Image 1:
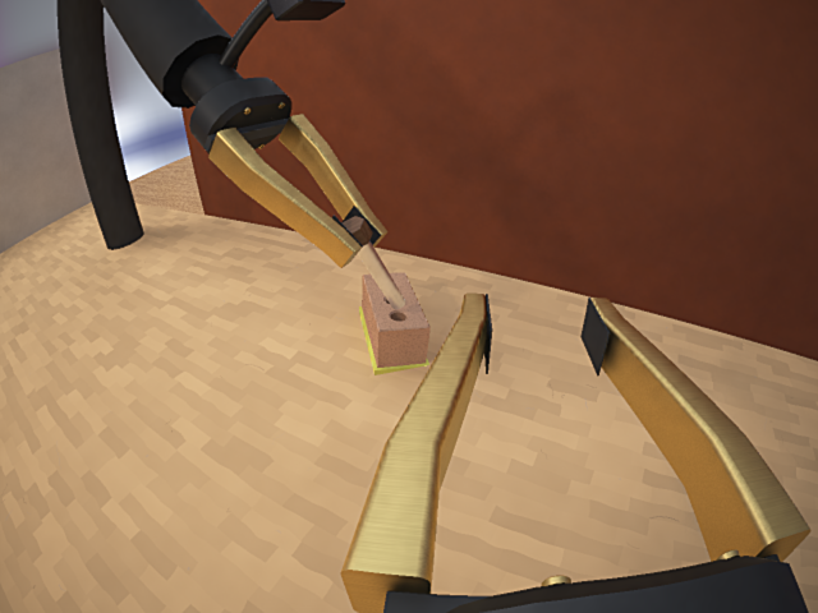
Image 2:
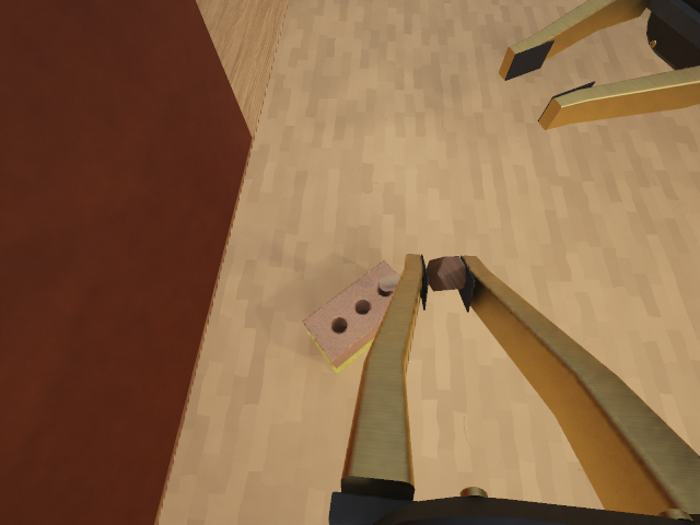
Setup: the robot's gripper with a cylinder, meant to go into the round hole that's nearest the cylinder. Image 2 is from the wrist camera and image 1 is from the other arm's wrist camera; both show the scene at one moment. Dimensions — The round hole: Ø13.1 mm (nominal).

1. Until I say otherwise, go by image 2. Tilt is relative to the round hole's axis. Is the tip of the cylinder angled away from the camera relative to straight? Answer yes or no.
yes

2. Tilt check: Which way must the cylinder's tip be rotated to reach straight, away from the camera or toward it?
The tip must be rotated 15.6° toward the camera.

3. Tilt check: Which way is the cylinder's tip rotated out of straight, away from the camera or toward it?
The tip is rotated 15.6° away from the camera.

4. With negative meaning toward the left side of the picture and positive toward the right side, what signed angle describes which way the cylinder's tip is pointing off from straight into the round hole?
-25.6°

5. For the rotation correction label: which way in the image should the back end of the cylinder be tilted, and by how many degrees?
Left, 25.6°
